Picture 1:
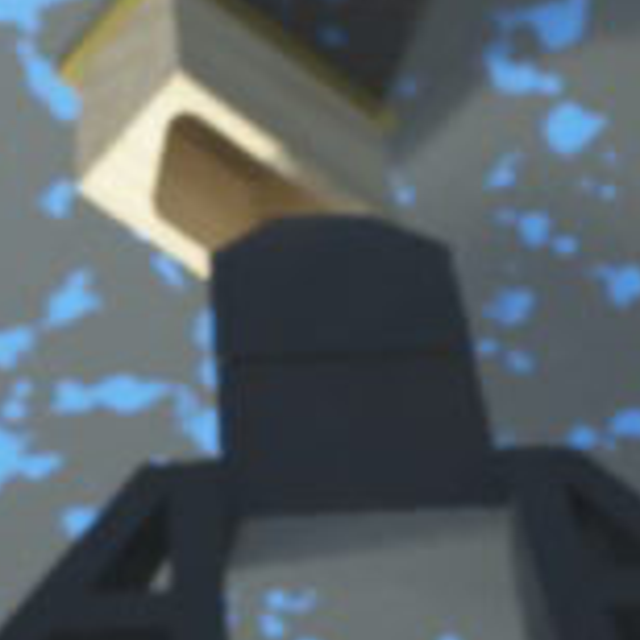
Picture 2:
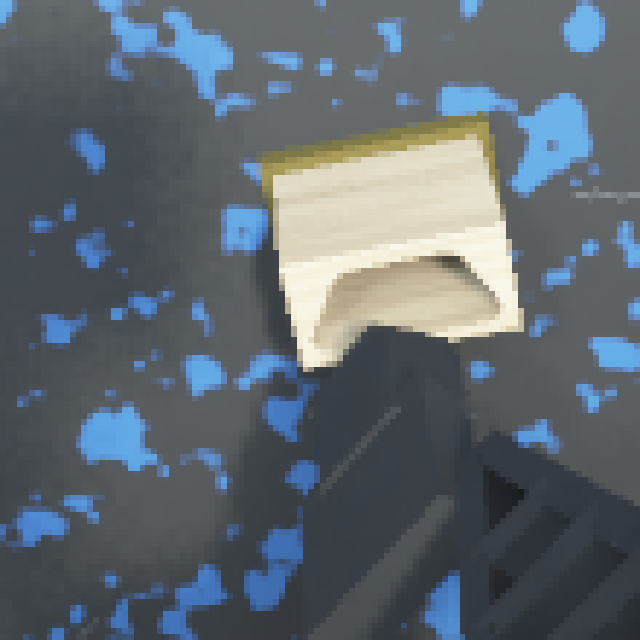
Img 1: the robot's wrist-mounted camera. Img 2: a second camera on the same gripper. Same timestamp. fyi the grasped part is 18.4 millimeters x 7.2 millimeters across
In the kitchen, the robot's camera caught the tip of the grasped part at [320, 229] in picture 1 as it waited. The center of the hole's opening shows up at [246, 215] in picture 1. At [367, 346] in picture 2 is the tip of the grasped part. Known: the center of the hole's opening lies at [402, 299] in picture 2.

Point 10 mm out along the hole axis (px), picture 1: [255, 274]
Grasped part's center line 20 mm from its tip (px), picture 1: [340, 365]
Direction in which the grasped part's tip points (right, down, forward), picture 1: [-0.05, -0.42, 0.91]
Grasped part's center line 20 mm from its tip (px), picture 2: [380, 447]
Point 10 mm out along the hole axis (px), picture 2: [411, 348]
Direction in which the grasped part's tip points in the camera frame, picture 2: [-0.05, -0.42, 0.91]
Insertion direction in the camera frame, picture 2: [-0.06, -0.45, 0.89]
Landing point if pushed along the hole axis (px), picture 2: [365, 335]
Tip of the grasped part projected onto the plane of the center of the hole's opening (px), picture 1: [317, 216]
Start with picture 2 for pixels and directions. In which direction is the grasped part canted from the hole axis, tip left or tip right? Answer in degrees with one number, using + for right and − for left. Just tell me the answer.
0
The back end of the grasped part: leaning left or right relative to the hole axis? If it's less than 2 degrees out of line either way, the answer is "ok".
ok
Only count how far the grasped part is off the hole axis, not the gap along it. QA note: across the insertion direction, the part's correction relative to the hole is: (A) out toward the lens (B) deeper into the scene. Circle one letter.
A
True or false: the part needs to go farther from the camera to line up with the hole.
False
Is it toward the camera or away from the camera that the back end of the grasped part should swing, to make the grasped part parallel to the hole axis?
Away
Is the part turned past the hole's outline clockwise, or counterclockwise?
counterclockwise
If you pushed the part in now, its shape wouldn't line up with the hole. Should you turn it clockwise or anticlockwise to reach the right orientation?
Turn it clockwise.
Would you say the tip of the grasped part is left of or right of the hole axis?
Left
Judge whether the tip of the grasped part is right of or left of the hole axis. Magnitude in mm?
4.5 mm left
